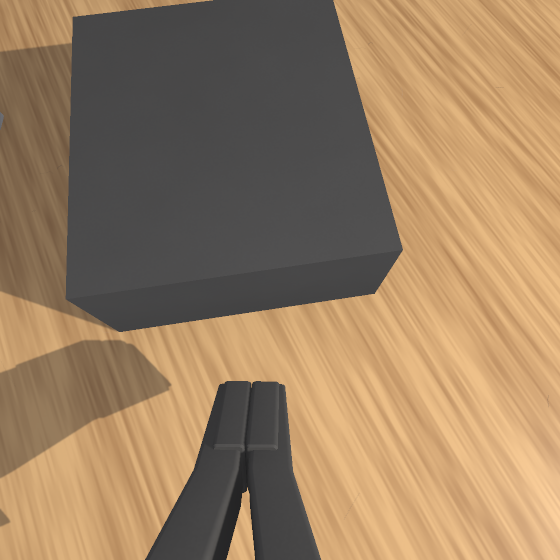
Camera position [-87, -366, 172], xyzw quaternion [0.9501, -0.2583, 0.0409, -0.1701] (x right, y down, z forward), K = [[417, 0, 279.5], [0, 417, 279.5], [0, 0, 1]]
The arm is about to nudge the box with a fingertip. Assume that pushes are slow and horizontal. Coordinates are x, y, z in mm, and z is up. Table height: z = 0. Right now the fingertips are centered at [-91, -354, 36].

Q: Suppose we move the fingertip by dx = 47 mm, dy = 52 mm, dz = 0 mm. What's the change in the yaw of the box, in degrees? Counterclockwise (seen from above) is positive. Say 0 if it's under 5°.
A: 11

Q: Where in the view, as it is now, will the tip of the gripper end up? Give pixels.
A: [294, 210]

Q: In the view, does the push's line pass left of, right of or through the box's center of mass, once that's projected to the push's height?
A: Right of it
